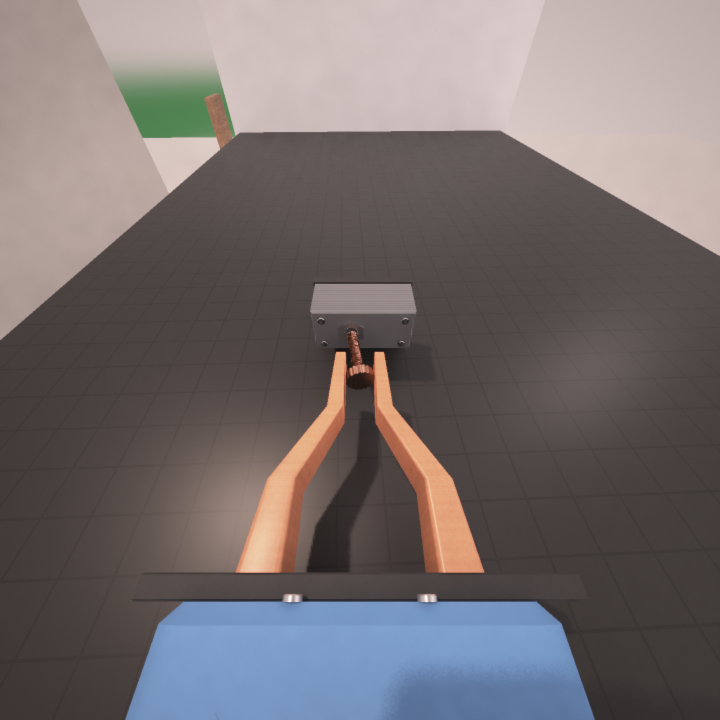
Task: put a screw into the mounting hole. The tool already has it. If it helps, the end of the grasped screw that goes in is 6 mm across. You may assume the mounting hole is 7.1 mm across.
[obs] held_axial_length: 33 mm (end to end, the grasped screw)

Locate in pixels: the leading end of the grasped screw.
(351,334)

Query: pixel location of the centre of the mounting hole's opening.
(351,333)

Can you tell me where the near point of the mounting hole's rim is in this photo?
(351,328)

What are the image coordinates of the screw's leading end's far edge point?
(351,338)

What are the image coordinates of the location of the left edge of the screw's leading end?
(346,334)

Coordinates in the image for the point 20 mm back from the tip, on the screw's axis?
(356,361)

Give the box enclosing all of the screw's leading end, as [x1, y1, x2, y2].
[346, 330, 357, 338]

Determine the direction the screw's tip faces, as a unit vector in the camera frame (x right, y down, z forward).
[-0.15, -0.75, 0.64]

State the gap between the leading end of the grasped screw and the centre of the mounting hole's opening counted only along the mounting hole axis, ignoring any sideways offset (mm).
0.6

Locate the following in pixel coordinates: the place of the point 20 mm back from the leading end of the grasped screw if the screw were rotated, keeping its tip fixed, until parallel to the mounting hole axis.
(351,361)

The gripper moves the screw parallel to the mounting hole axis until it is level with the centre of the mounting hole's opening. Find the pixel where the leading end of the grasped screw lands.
(351,333)

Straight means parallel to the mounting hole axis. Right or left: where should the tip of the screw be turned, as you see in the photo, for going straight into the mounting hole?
right
